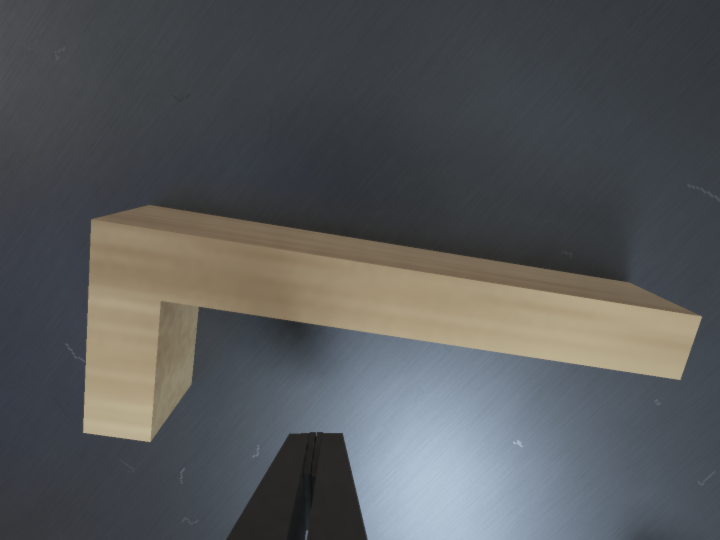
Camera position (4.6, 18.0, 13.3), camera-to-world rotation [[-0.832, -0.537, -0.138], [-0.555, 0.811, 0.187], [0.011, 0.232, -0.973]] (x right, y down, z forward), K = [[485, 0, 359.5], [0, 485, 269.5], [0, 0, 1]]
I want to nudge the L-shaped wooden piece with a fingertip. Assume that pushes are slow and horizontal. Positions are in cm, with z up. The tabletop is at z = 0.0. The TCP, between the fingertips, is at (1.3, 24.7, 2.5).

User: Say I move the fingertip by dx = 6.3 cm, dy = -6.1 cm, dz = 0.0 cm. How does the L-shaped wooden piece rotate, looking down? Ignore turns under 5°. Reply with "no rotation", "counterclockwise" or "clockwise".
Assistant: clockwise

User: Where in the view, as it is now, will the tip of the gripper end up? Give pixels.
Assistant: (219, 94)

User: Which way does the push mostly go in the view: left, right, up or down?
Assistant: up

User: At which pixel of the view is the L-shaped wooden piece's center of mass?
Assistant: (342, 297)

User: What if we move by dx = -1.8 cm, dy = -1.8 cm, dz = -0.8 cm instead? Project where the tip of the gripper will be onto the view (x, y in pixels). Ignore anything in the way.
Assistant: (412, 419)

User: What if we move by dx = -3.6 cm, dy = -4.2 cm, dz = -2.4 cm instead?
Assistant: (504, 359)
